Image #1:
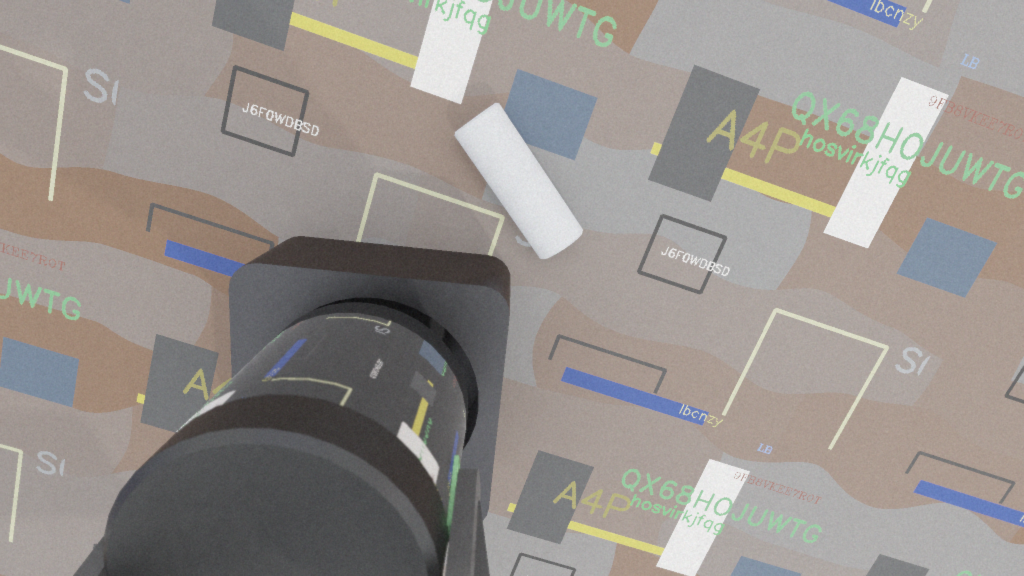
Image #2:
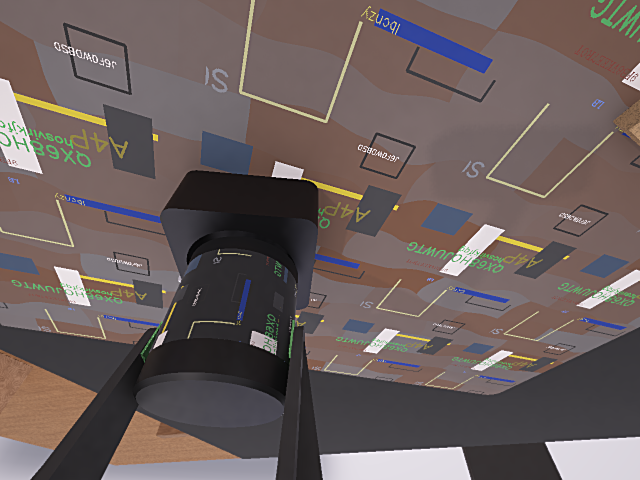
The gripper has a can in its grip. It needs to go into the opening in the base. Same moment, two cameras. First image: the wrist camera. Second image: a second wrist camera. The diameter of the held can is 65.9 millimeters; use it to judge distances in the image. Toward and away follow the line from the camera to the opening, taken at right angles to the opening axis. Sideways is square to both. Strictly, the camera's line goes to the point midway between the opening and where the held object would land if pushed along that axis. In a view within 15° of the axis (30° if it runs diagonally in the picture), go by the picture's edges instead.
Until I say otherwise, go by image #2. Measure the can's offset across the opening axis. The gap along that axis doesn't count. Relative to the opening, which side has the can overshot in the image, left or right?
Right

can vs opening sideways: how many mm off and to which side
2.2 mm, right
